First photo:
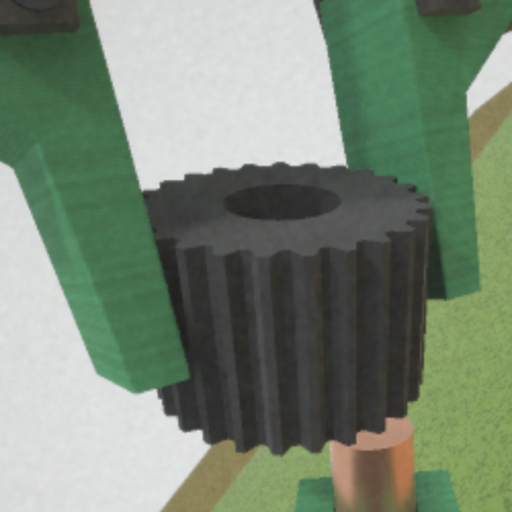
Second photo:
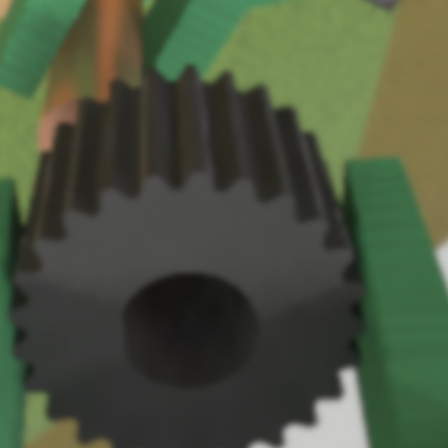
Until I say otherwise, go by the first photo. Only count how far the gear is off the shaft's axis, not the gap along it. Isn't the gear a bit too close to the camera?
Yes

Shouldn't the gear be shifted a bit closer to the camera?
No

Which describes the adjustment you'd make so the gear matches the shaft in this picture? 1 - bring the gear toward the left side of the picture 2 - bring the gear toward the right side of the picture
2

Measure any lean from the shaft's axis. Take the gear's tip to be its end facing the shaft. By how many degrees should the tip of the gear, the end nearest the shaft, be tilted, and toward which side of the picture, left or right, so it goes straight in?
3.0° to the right

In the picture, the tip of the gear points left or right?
left

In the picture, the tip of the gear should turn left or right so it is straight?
right

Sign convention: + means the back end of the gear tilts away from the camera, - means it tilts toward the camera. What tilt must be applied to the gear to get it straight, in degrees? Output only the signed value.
+8.3

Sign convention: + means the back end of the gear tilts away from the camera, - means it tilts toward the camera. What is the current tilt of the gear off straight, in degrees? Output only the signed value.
-8.3
